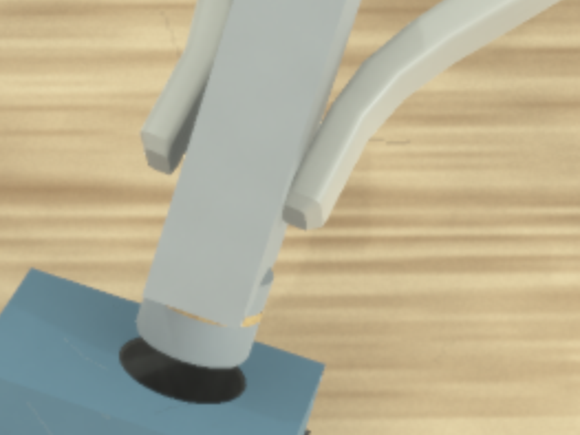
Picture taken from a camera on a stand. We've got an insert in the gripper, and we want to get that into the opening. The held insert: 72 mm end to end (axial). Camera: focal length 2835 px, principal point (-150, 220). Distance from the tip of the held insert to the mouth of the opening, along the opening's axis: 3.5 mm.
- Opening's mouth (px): (182, 369)
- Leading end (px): (190, 341)
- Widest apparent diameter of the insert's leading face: 112 px
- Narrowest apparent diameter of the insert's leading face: 40 px
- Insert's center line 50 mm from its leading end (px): (282, 53)

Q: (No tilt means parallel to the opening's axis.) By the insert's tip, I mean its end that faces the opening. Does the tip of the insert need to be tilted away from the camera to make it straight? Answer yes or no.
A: yes

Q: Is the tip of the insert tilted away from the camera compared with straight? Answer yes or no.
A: no

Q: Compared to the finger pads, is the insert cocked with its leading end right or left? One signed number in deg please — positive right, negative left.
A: 0.0

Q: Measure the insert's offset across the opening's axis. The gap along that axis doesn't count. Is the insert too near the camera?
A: No

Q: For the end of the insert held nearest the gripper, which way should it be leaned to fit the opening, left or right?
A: left

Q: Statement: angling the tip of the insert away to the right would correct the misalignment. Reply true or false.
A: true
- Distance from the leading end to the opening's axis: 3.0 mm
